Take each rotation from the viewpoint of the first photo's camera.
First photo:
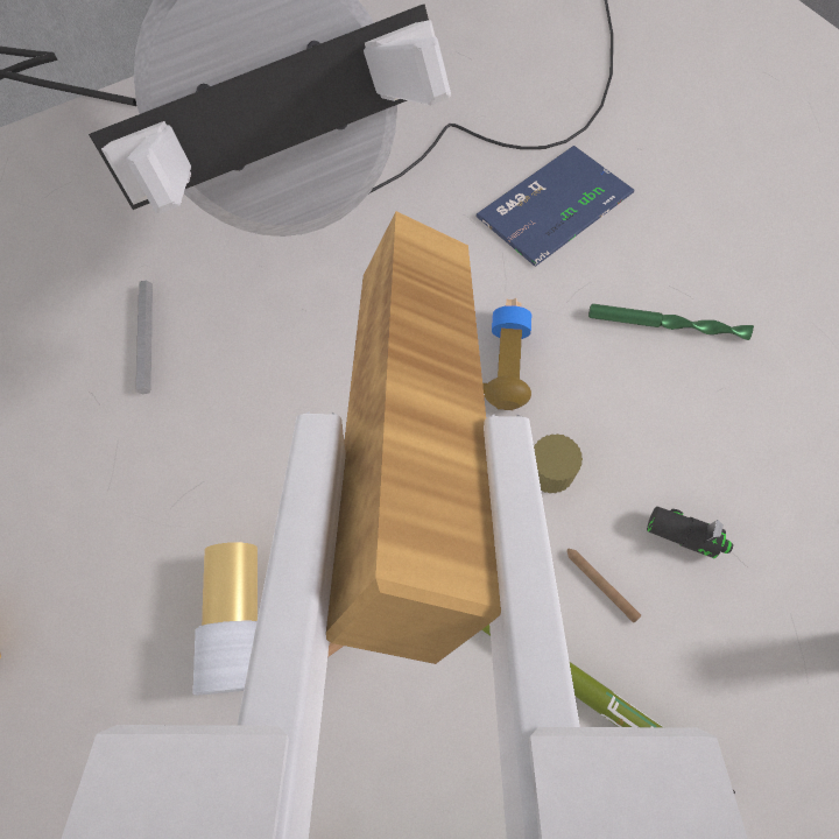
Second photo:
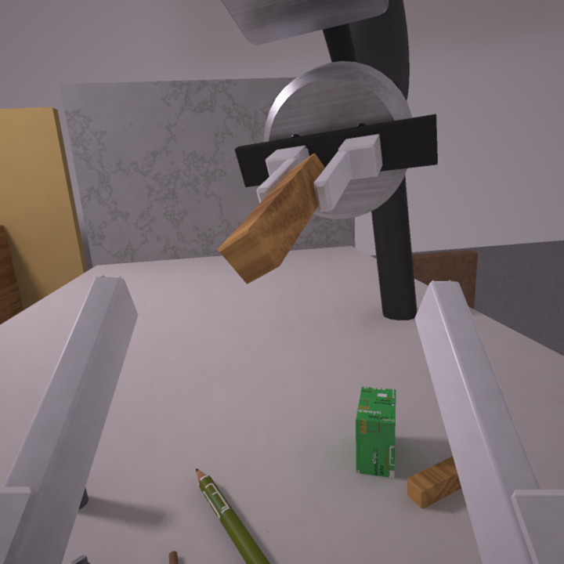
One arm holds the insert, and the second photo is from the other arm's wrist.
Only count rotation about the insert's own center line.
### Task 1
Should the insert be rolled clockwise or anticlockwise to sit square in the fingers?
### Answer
Anticlockwise

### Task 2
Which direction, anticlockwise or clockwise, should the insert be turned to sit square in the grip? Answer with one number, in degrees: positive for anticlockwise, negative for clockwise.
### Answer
26.0
